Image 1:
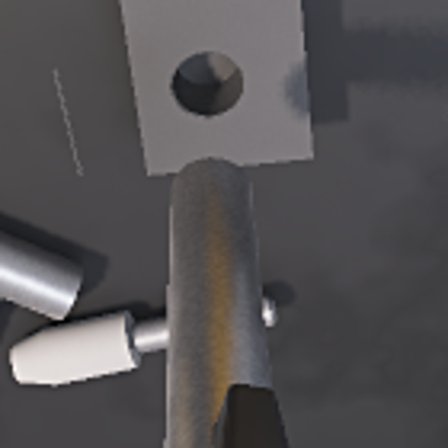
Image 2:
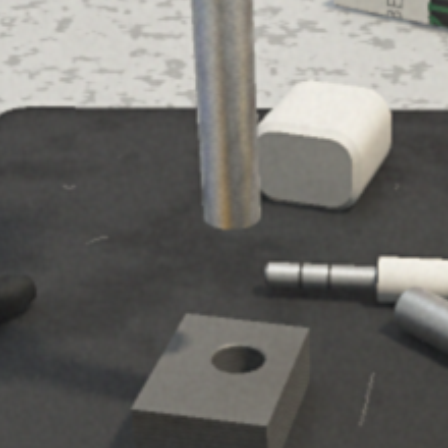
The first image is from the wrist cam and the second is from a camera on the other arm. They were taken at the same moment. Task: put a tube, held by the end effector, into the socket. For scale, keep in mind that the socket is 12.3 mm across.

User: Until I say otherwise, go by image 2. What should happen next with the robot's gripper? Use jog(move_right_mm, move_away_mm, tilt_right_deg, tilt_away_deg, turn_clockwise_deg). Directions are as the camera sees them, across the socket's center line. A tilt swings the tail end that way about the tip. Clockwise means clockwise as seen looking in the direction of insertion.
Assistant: jog(-0.2, 0.1, 0, 0, 0)
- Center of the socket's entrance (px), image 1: (208,86)
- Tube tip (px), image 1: (211,192)
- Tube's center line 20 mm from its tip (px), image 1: (214,274)
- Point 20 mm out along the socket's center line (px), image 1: (210,142)
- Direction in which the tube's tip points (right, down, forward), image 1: [-0.01, -0.45, 0.89]
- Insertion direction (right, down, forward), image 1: [-0.01, -0.45, 0.89]
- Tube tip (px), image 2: (232,216)
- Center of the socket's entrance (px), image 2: (238,358)
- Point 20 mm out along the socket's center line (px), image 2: (234,279)
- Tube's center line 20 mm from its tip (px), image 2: (227,124)
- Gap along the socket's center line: 35 mm
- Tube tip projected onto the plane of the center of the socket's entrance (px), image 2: (238,358)
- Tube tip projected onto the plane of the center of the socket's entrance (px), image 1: (207,85)

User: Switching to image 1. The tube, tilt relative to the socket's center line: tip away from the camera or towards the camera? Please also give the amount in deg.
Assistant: 0 deg

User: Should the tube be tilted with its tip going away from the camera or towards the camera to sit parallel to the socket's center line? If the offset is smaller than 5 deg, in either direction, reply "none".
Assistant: none
